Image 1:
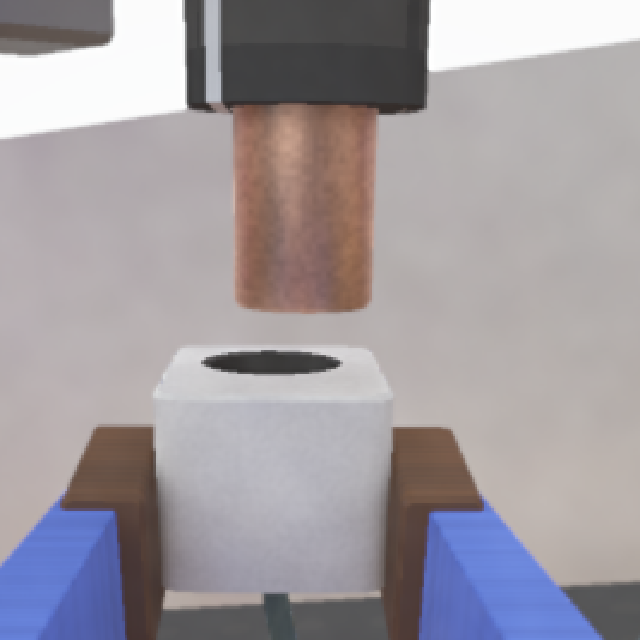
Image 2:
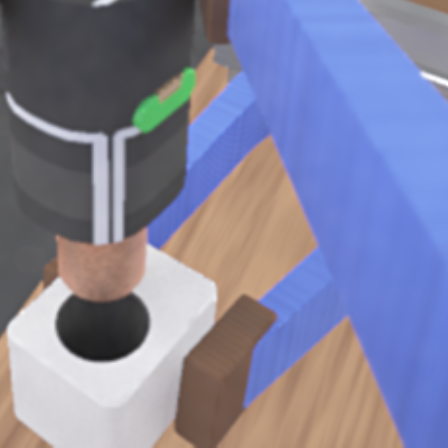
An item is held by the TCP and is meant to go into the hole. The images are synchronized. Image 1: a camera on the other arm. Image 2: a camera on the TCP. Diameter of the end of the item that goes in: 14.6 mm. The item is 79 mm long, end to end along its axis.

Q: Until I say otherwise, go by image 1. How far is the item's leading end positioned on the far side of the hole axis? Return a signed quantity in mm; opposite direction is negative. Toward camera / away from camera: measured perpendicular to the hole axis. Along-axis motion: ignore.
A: -3.9
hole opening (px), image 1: (271,362)
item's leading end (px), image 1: (302,304)
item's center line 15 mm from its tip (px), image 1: (304,152)
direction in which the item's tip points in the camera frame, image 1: [-0.01, 0.93, 0.37]
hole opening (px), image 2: (102,321)
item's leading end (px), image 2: (102,267)
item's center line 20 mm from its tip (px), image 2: (101,174)
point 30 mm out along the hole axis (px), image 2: (101,181)
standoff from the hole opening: 6.8 mm
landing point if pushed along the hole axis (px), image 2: (102,296)
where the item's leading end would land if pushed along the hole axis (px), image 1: (302,368)
